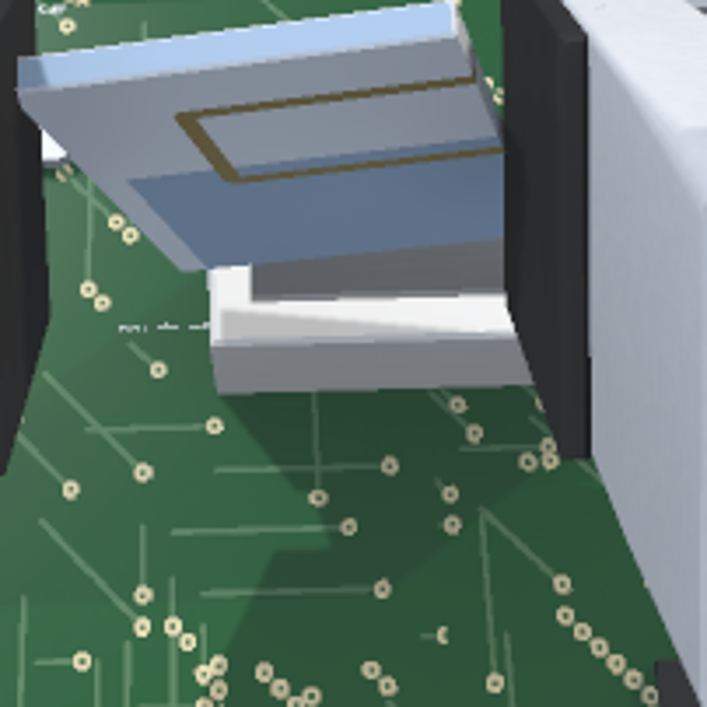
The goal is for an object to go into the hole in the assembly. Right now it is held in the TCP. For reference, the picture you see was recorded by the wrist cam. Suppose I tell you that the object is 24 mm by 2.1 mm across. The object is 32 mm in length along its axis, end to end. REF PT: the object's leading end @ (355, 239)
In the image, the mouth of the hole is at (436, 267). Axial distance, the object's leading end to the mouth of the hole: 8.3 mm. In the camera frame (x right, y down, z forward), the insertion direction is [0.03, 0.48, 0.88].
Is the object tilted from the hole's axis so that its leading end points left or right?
Right
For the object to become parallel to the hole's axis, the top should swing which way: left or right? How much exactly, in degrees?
Right, 13°
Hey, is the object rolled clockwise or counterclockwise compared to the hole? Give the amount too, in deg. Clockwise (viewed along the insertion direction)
0°
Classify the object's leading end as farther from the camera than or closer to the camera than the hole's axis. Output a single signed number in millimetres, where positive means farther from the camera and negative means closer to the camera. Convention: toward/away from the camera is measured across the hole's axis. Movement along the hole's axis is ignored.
-2
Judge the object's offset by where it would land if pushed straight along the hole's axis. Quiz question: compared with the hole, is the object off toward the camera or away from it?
Toward it
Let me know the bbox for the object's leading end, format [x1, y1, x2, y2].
[182, 204, 538, 273]
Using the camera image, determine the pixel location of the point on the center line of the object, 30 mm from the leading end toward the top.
(236, 62)
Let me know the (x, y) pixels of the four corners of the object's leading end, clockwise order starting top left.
(182, 243), (534, 204), (538, 235), (182, 273)
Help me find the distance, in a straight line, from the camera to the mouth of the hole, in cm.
13.5 cm
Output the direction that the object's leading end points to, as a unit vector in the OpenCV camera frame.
[0.26, 0.47, 0.84]
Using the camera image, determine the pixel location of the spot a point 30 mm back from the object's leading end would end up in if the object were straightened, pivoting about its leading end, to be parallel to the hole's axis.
(371, 57)
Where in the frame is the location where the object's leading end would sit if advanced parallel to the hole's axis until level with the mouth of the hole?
(352, 276)
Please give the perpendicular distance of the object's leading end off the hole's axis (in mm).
6 mm
